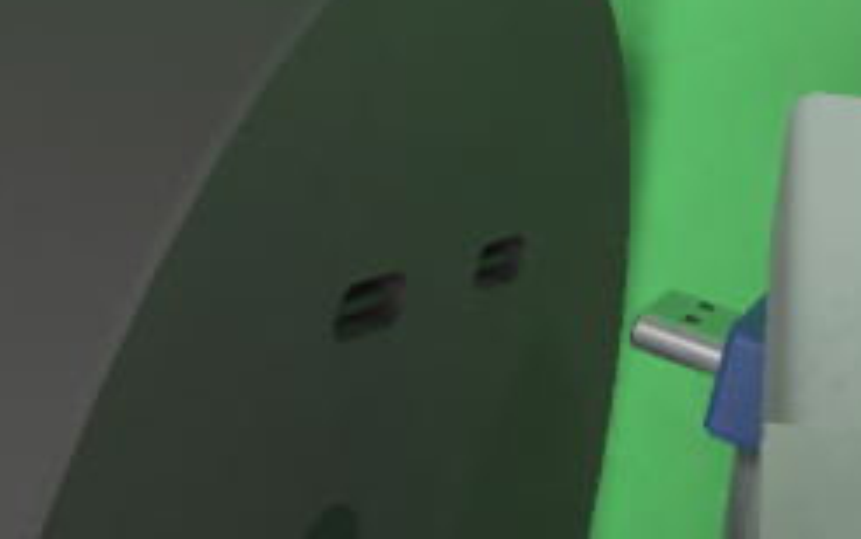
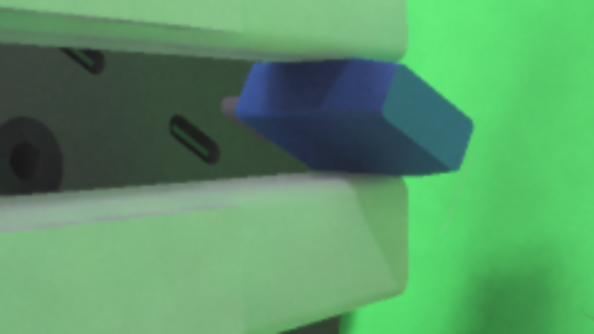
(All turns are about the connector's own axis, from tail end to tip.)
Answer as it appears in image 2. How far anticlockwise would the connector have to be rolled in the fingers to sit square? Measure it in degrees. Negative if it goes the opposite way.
28

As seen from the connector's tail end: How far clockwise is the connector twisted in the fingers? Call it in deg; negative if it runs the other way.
28

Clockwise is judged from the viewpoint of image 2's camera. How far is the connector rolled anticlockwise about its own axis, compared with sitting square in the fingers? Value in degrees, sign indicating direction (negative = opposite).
-28
